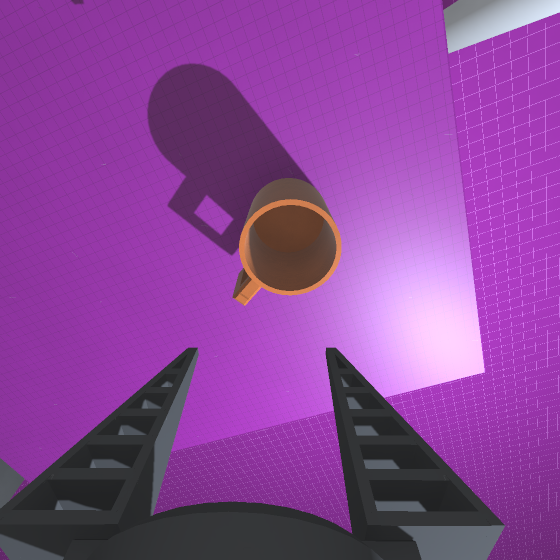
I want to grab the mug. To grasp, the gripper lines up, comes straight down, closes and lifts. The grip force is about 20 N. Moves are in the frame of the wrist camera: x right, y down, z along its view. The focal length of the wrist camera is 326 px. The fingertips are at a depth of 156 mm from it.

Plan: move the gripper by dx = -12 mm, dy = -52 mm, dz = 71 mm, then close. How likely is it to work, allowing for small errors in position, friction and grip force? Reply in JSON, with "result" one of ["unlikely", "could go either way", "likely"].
{"result": "likely"}

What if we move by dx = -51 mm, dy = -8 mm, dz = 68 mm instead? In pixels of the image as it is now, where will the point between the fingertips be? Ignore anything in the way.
(192, 317)

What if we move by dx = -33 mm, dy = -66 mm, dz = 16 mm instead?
(200, 219)

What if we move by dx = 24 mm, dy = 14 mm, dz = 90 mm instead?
(301, 343)

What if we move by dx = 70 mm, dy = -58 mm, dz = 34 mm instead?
(385, 239)
